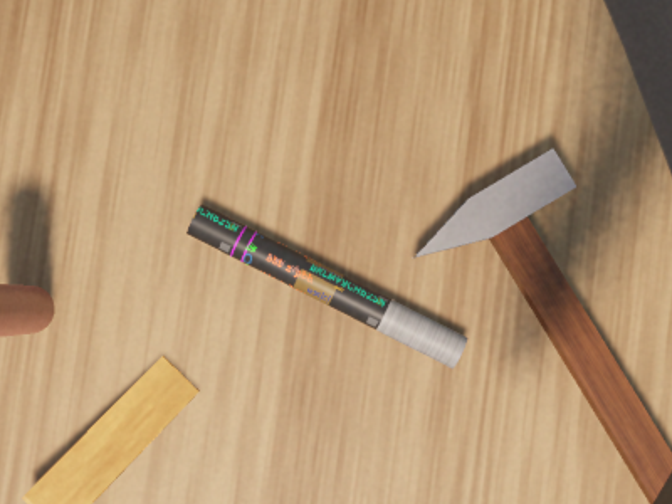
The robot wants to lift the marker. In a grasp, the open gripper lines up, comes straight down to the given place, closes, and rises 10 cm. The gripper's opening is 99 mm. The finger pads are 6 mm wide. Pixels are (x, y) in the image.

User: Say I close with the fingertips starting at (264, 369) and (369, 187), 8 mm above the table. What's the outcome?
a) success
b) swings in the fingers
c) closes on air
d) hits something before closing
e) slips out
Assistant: a
